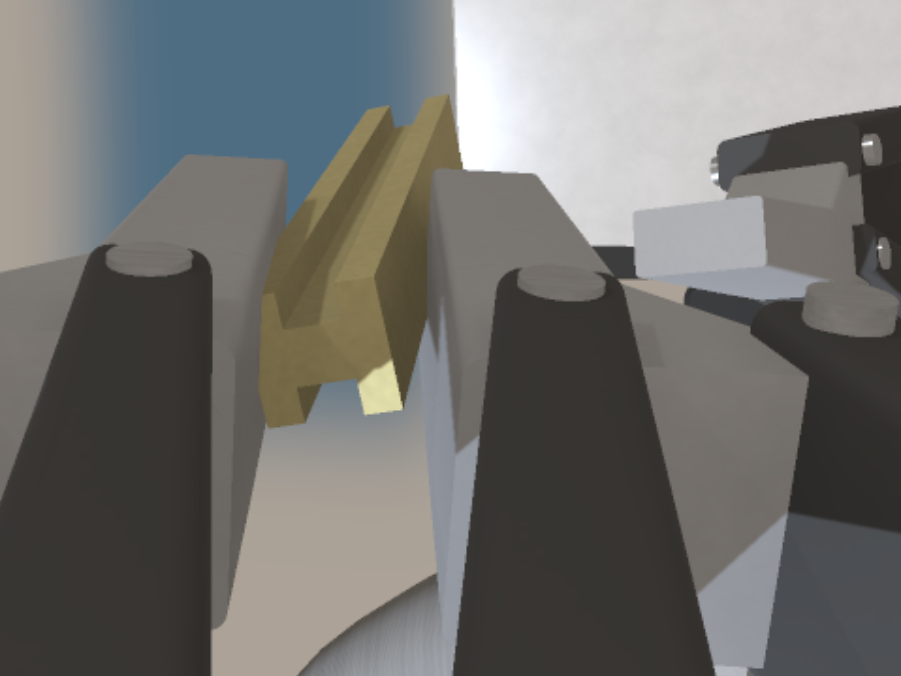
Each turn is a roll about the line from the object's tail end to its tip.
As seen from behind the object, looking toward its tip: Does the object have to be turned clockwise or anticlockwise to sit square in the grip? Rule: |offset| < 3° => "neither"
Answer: clockwise
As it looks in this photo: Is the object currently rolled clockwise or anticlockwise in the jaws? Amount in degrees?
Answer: 15° anticlockwise
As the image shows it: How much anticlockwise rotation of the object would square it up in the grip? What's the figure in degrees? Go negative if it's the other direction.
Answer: -15
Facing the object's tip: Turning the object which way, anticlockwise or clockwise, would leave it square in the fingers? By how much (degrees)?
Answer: 15° anticlockwise
